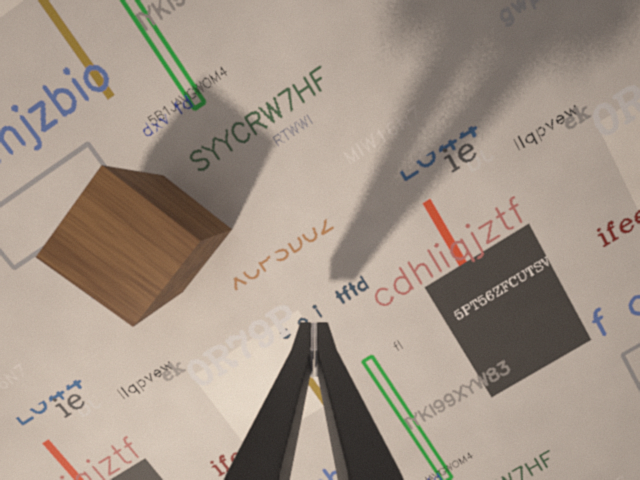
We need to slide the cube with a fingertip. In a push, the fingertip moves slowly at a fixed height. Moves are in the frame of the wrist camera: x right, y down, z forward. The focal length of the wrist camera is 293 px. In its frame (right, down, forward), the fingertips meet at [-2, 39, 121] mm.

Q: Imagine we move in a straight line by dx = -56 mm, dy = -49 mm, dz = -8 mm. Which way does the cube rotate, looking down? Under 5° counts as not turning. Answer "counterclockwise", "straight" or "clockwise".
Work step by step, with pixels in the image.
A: The push goes from [314, 333] to [168, 213].
In the image, it goes mostly left.
The center of mass is at [150, 241]. Projected to the push's height, it's at [145, 242].
The push's line passes above the center of mass.
Pushing left, above the center of mass, turns it counterclockwise.
Answer: counterclockwise

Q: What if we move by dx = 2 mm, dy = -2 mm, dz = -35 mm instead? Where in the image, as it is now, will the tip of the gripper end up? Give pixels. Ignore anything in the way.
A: [318, 366]

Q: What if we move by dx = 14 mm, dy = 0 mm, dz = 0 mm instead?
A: [347, 333]

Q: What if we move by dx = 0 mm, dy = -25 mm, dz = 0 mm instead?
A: [314, 272]

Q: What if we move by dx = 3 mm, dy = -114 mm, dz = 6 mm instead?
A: [320, 67]
